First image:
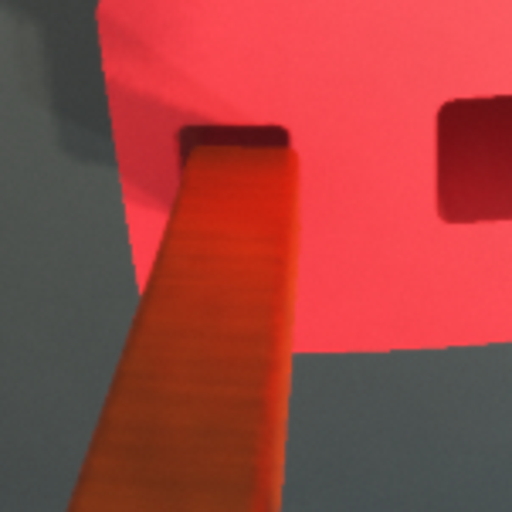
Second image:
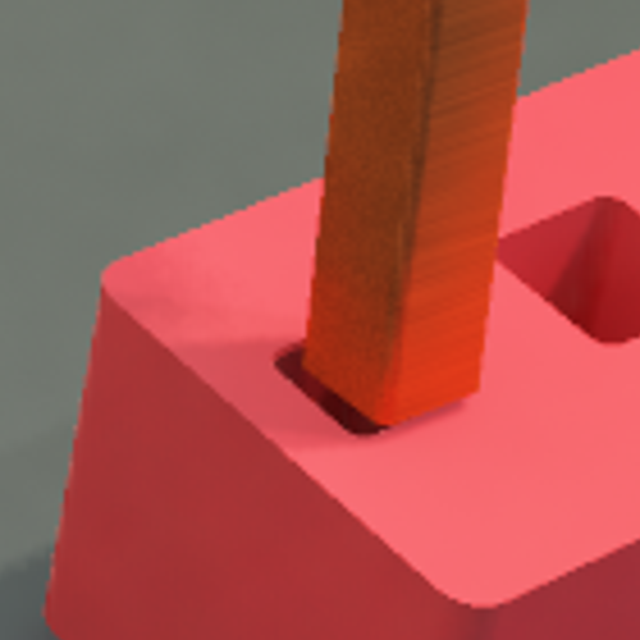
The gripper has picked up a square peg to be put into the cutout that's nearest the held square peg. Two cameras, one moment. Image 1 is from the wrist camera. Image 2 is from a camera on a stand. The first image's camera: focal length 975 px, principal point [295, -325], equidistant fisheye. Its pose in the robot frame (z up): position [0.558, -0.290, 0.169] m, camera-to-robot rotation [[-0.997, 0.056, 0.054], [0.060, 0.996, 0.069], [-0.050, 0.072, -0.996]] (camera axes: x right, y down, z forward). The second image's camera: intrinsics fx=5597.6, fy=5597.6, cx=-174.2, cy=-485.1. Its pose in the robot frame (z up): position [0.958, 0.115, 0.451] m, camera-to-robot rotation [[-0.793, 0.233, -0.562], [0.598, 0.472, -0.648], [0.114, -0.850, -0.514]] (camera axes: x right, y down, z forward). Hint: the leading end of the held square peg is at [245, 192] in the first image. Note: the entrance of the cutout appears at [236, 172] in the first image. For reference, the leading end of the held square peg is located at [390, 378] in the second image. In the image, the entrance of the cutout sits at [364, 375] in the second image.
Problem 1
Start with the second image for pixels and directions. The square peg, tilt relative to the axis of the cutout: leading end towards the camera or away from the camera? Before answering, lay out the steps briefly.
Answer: If it were straight, the square peg would be seen about 51° from end-on
It's seen about 57° from end-on
Its back end leans 57 - 51 = 6° away from the camera, so its leading end points towards the camera
Answer: towards

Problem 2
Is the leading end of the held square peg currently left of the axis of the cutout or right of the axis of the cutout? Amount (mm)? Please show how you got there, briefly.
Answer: Leading end at [390, 378], cutout at [364, 375]
Gap along the axis ≈ 1.1 mm
Pushed straight in, it lands at [388, 385]
Its miss has a component of 26.0 px right
Scale that way ≈ 8.94 px/mm
Offset = 26.0 / 8.94 = 2.9 mm
Answer: 2.9 mm right

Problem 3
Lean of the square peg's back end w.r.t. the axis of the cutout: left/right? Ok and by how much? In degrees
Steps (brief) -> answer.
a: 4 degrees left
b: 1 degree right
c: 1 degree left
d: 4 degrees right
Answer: Leading end at [390, 378]
30 mm back along its center line: [417, 150]
If it were straight, that would be at [435, 167]
The difference has a component of 21.2 px left
At about 9.16 px/mm, that's 21.2 / 9.16 = 2.3 mm
Its back end leans asin(2.3 / 30) = 4° that way, so its leading end points right
Answer: a
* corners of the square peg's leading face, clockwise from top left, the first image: [189, 144], [299, 145], [301, 238], [194, 236]
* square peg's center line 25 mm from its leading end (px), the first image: [227, 286]
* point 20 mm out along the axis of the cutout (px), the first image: [219, 257]
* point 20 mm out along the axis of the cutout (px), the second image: [393, 236]
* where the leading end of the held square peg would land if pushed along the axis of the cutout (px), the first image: [246, 188]

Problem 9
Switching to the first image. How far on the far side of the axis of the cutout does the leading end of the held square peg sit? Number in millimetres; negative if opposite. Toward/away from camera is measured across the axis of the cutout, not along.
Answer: 2.4

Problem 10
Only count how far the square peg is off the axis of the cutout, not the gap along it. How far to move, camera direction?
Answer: 2.4 mm toward the camera.
